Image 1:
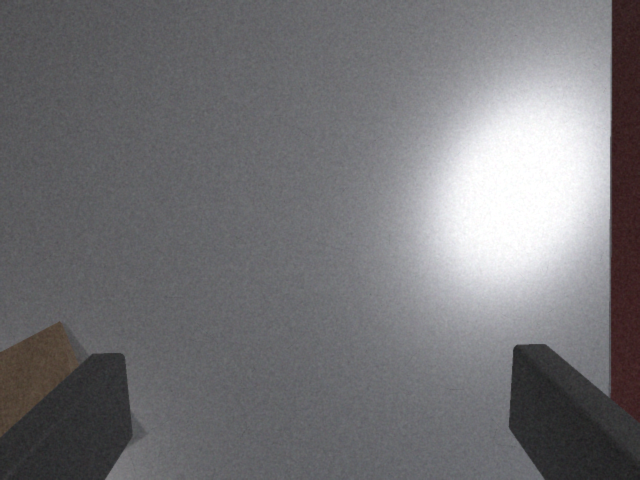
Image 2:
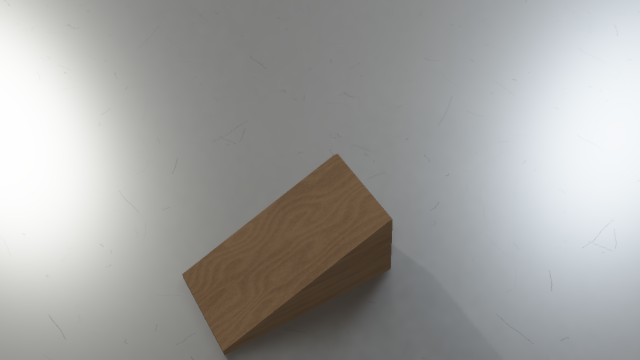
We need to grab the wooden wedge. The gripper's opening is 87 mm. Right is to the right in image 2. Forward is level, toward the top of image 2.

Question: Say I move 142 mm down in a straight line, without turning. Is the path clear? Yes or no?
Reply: Yes
